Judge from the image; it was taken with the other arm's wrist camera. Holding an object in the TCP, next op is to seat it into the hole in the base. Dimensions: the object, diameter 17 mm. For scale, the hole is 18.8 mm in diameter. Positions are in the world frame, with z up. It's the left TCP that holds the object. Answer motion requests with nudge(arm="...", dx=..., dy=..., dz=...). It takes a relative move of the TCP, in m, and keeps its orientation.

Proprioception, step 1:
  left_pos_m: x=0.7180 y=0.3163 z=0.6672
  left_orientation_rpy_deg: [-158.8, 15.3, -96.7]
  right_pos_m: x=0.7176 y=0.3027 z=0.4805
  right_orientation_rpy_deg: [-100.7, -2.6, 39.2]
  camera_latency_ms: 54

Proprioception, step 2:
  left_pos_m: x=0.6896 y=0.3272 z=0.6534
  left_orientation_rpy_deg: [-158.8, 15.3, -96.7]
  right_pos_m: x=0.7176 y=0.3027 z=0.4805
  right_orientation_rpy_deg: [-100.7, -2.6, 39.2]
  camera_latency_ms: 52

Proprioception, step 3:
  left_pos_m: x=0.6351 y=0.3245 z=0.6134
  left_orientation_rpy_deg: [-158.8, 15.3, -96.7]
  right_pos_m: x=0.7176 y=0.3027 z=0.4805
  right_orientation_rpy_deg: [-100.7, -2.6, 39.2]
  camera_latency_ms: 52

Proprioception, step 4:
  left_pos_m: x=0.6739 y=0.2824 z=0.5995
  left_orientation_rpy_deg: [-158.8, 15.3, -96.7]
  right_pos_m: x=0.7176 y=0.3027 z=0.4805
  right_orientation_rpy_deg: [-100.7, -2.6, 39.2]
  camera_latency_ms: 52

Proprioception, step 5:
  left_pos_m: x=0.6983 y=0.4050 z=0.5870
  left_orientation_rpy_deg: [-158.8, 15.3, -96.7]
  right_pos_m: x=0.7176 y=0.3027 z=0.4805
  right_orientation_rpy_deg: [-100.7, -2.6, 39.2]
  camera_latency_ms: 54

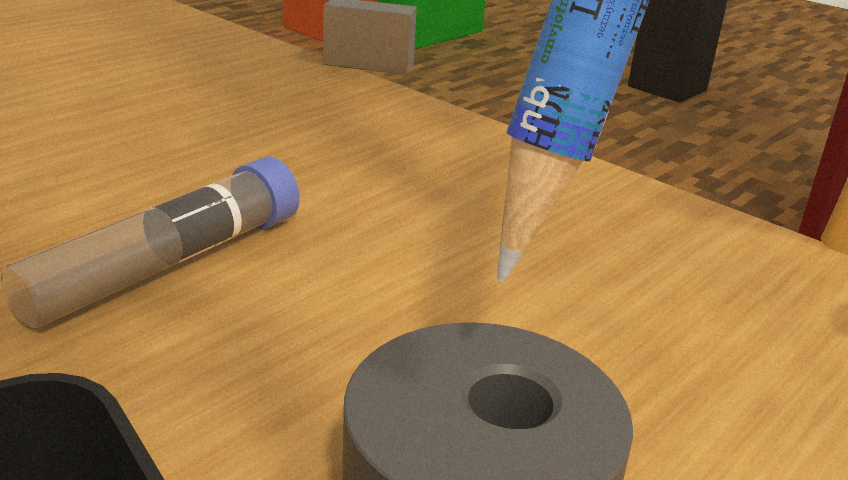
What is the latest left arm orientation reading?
[-158.8, 15.3, -96.7]
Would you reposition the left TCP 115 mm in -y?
nudge(arm="left", dx=0.0000, dy=-0.1150, dz=0.0000)
